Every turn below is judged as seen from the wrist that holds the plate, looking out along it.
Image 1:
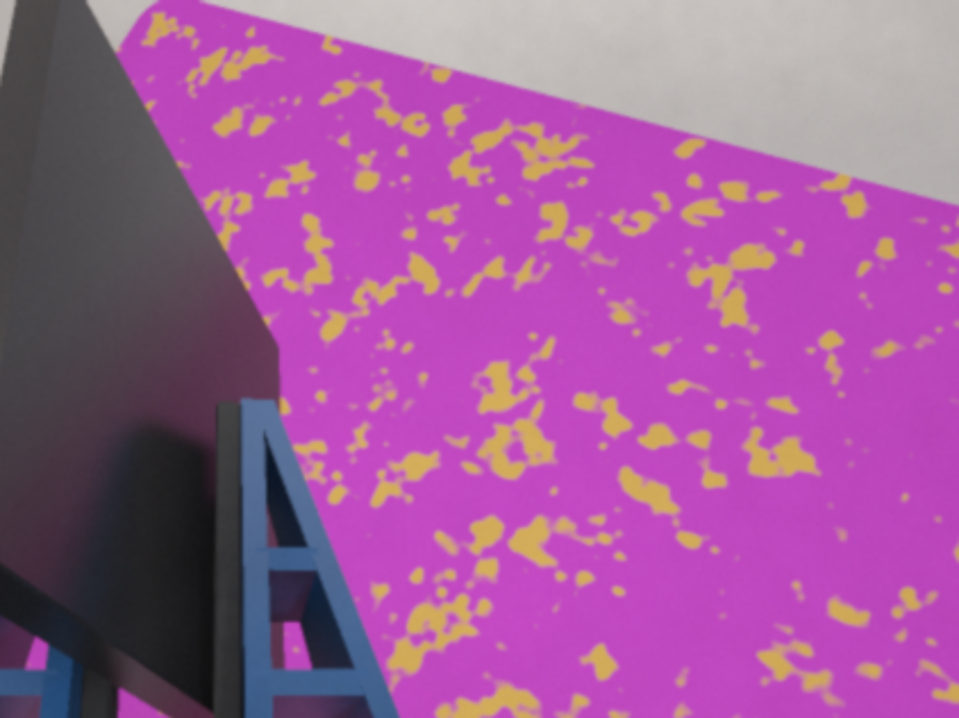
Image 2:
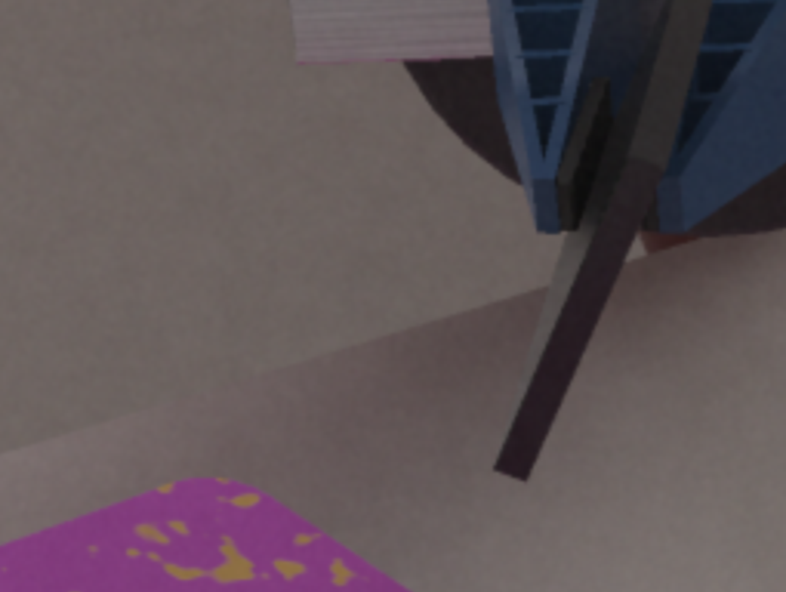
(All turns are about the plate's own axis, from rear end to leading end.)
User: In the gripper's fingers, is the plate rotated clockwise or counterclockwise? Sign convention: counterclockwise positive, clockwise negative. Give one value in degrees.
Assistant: 24
